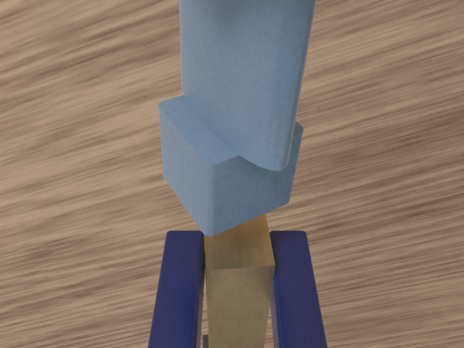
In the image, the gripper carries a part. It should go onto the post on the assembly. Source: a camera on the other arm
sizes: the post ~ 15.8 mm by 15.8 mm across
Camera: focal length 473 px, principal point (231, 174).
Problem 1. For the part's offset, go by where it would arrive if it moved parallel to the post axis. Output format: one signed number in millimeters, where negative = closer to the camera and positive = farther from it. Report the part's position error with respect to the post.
3
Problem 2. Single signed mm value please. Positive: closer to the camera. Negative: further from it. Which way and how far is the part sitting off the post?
-3
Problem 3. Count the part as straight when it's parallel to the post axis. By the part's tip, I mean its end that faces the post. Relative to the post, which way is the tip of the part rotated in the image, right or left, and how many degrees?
Left, 2 degrees
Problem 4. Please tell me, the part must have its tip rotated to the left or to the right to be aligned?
To the right.
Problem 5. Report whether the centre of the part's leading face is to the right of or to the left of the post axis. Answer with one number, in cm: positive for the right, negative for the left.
-0.3
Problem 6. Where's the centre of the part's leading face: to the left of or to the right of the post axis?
left
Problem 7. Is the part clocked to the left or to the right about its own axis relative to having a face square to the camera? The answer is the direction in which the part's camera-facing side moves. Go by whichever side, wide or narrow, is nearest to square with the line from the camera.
right
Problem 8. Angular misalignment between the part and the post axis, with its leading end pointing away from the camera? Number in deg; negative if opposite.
-2
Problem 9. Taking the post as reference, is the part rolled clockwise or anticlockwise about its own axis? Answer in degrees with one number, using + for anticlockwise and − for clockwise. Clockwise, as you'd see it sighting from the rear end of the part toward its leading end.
26
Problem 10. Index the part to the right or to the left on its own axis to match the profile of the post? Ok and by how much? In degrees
left, 26°
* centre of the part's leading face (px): (225, 188)
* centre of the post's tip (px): (237, 240)
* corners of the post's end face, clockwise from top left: (202, 216), (265, 212), (275, 265), (206, 270)
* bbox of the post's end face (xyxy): [202, 212, 275, 270]
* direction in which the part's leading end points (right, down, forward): [-0.05, 0.73, 0.68]
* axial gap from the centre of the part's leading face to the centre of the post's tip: 1.4 cm
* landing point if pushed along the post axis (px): (225, 228)
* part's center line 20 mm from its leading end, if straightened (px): (226, 117)
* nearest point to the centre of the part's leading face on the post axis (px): (239, 200)
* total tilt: 3°
